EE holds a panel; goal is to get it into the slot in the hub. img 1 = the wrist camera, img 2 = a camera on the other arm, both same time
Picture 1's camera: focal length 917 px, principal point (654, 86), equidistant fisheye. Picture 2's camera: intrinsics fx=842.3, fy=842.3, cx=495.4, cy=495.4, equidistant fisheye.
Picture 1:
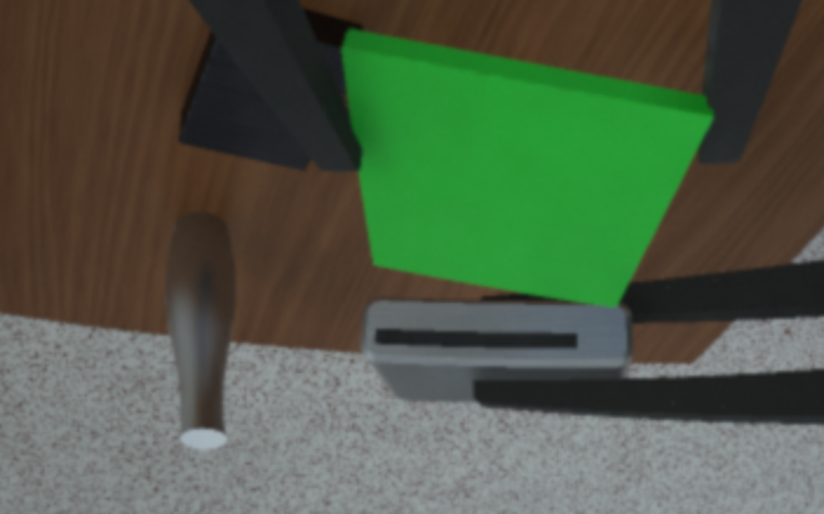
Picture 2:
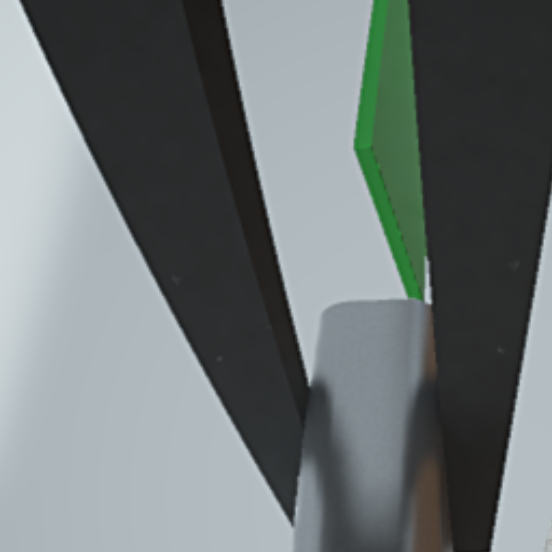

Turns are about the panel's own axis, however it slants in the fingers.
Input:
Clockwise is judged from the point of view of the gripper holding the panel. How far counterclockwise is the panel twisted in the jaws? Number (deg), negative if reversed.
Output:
-7
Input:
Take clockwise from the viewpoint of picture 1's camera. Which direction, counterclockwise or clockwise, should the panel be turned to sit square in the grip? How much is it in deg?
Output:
7° counterclockwise
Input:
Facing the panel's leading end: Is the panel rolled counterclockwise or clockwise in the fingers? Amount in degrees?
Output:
7° counterclockwise
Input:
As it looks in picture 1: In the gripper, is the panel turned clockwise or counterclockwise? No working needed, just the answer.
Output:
Clockwise
